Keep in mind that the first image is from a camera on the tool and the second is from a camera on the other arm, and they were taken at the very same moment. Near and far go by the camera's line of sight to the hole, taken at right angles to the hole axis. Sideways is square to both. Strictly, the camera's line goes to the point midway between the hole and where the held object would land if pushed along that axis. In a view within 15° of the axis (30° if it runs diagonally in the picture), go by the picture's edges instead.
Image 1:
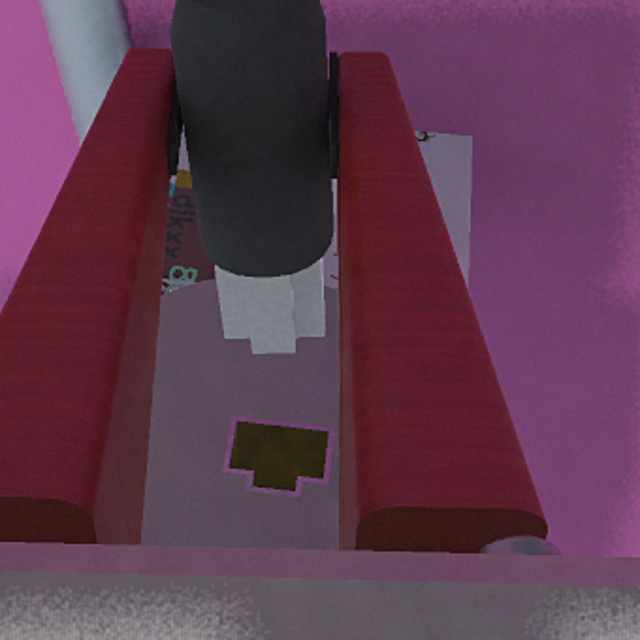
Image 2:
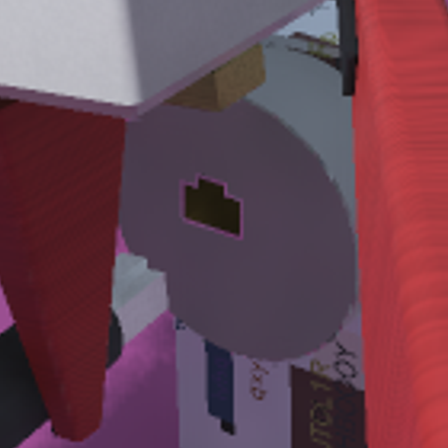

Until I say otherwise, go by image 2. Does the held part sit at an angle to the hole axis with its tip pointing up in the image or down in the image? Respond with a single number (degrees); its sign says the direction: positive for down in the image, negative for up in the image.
-2
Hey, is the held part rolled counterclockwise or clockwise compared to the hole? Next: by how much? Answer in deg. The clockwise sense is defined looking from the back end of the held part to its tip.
6° counterclockwise
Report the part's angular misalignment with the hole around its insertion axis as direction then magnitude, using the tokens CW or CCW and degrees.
CCW 6
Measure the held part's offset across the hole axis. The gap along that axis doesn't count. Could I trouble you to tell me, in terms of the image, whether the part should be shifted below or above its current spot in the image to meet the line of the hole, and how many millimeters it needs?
Above, 2.9 mm
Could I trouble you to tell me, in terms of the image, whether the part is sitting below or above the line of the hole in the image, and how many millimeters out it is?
Below, 2.9 mm
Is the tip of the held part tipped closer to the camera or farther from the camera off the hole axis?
farther
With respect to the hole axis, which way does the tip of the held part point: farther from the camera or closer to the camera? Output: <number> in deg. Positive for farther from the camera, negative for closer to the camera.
3
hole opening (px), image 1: (279, 449)
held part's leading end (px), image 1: (275, 316)
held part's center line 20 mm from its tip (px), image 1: (264, 199)
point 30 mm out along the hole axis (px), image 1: (280, 300)
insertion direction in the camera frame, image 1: [0.00, 0.73, 0.68]
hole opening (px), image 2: (211, 209)
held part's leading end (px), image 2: (138, 283)
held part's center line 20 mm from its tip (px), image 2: (69, 339)
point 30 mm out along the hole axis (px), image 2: (108, 284)
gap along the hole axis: 23.2 mm
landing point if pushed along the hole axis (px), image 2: (216, 226)
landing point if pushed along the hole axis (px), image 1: (274, 428)
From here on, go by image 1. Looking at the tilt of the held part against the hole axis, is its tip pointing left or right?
right
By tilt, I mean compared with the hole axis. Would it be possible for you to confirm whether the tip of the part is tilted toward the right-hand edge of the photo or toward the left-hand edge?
It is tilted toward the right-hand edge.
